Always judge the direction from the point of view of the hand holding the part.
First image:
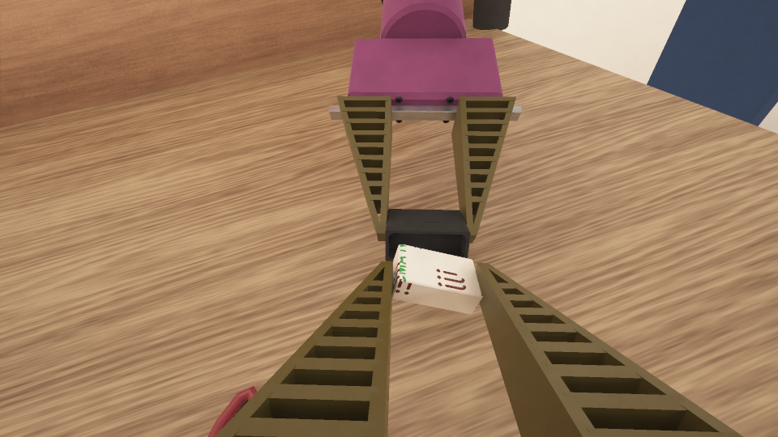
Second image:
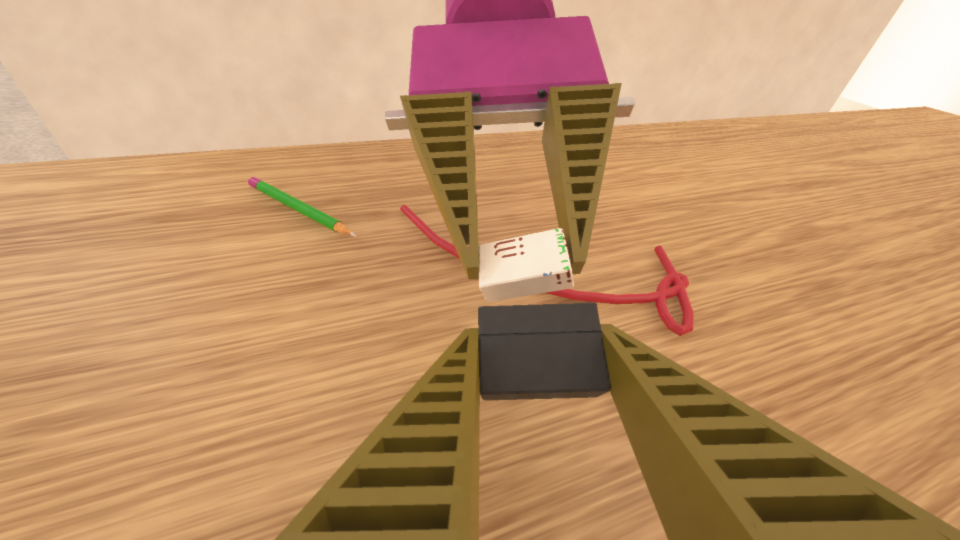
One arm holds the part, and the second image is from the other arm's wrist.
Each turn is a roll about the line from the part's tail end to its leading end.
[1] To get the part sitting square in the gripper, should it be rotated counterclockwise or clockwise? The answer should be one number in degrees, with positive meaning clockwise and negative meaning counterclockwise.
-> -14
